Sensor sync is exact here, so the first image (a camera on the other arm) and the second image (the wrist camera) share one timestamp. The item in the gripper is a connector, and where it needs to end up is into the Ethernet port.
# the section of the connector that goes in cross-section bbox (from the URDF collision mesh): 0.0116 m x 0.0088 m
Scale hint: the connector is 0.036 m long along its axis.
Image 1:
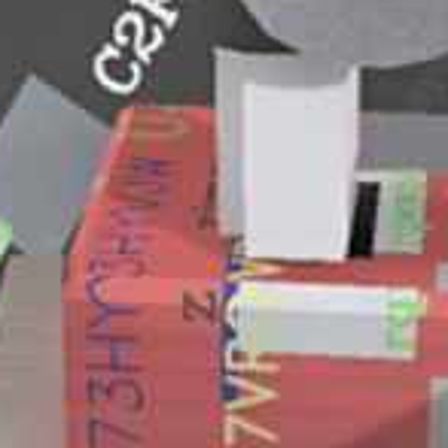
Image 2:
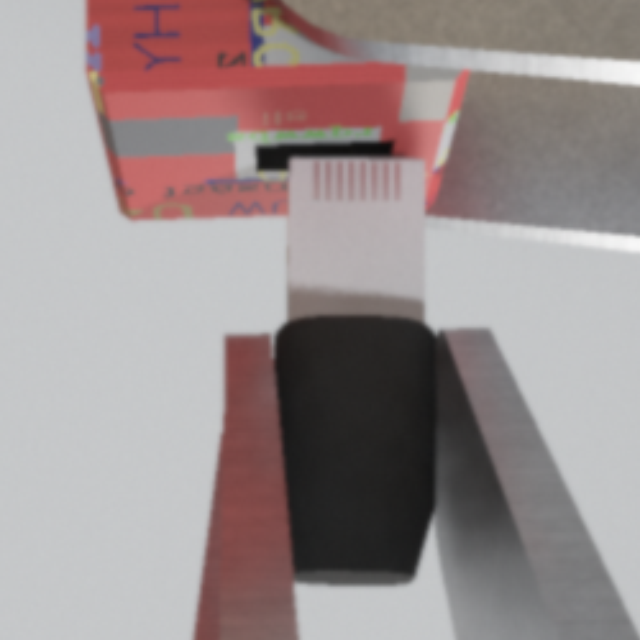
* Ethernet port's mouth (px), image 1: (326, 217)
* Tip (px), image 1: (302, 225)
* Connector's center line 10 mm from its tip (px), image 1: (302, 90)
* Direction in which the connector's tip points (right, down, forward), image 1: [0.05, 0.88, 0.47]
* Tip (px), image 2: (355, 168)
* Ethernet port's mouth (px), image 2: (323, 156)
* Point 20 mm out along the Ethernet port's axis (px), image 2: (331, 378)
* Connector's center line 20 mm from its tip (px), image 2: (353, 390)
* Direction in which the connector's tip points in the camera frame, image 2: [0.03, -0.98, 0.17]
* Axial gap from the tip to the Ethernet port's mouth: 0.7 mm
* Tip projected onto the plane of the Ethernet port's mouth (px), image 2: (354, 161)
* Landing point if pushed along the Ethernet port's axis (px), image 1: (302, 234)
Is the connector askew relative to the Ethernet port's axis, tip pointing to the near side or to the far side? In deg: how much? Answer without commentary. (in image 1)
3° to the near side
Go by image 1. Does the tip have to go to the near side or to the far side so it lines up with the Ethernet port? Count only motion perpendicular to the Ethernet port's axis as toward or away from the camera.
Far side
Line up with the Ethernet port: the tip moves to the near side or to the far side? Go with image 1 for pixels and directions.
Far side
